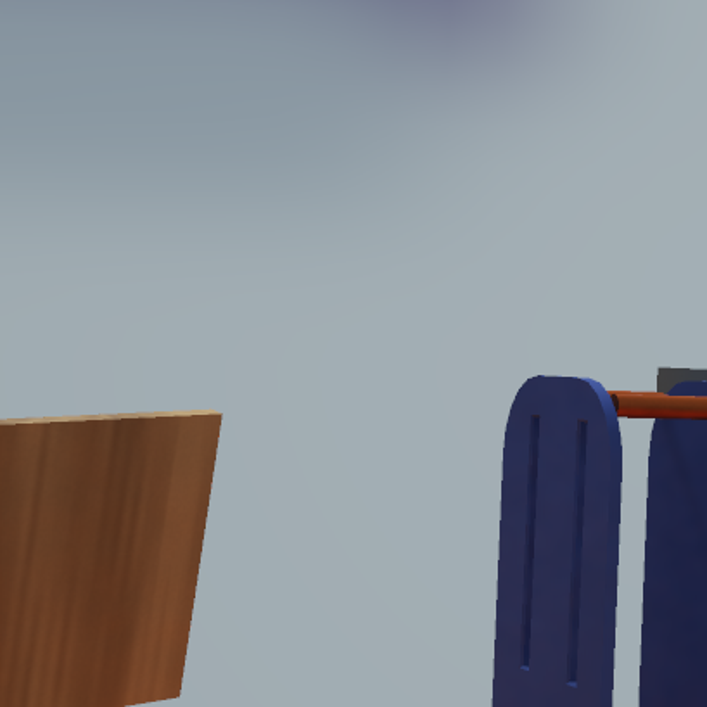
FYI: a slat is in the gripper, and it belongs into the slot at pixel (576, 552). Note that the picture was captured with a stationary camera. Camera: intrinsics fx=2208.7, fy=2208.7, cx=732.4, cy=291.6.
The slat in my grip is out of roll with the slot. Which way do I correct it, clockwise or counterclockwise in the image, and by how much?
Counterclockwise, by 13°.
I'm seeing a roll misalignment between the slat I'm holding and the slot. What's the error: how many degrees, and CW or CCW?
13° CW
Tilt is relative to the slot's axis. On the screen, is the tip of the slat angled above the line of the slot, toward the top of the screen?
Yes
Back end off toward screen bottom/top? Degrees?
Toward screen bottom, 5°
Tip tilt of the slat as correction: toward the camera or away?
As correction, the tip should be tilted 22° toward the camera.
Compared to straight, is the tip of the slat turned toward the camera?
No
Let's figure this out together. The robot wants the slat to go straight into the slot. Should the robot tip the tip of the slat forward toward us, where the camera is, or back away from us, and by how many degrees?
Forward toward us, 22 degrees.
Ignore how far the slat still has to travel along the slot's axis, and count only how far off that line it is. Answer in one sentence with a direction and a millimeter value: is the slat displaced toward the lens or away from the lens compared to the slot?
It is displaced 22.7 mm toward the lens.
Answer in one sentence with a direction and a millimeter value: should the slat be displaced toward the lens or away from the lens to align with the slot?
It should be displaced 22.7 mm away from the lens.
